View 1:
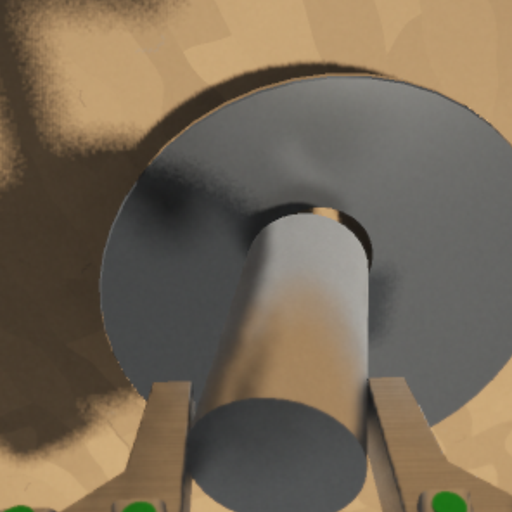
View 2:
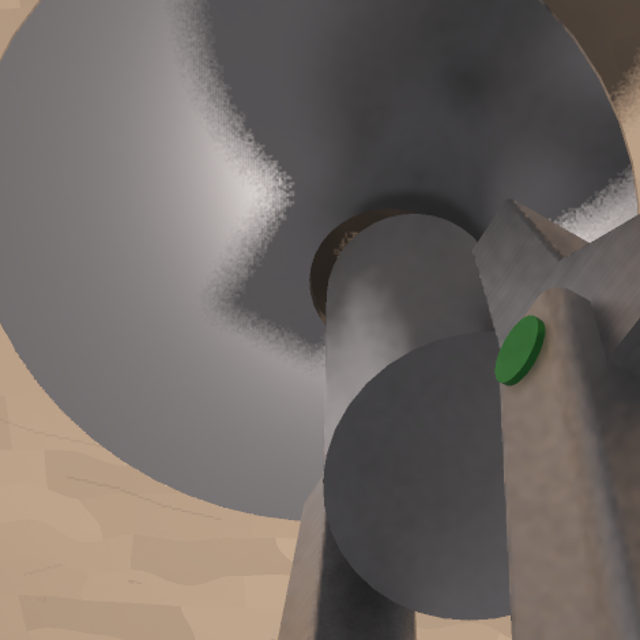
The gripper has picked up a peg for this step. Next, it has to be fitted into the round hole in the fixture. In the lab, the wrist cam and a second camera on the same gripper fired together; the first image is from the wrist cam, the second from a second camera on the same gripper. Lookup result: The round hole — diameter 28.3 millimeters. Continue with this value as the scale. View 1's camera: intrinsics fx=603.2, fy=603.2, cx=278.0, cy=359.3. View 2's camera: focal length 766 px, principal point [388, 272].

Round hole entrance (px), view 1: [315, 262]
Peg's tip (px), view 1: [306, 270]
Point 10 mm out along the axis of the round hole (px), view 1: [321, 283]
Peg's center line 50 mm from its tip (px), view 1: [282, 421]
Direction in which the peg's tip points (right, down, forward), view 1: [0.12, -0.62, 0.78]
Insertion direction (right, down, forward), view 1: [-0.09, -0.63, 0.77]
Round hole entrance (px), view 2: [390, 285]
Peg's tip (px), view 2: [412, 298]
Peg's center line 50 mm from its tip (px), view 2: [463, 433]
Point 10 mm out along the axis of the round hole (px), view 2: [388, 311]
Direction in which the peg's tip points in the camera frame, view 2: [-0.07, -0.24, 0.97]
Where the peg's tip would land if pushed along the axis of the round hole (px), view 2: [412, 277]
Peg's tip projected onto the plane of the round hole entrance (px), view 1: [302, 252]
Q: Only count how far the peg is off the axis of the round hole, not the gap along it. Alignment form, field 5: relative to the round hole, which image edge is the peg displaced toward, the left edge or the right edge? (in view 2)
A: Right edge
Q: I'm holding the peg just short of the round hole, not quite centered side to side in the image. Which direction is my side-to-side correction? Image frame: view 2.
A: Leftward.
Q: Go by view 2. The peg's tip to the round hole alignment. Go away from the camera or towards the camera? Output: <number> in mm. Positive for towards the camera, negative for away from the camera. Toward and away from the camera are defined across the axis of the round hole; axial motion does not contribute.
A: -1.8
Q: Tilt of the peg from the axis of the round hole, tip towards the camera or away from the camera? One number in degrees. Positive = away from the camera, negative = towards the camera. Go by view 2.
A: 10.6
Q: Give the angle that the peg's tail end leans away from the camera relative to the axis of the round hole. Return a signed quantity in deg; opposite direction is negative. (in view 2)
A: -10.6
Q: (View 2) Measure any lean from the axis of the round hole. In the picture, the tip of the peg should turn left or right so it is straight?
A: right
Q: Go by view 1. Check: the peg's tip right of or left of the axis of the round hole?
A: Left
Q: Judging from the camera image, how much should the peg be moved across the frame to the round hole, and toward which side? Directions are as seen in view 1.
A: 2.5 mm toward the right
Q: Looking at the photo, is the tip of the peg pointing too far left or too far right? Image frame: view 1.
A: It's pointing too far right.
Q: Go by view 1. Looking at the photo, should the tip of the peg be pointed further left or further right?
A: It should be pointed further left.
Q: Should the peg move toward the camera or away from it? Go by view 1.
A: away
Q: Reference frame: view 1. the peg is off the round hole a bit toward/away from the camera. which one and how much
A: toward, 3.4 mm
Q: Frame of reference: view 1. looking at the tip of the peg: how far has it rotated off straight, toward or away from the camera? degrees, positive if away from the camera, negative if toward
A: +3.8°
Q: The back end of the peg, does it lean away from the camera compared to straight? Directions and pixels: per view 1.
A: No
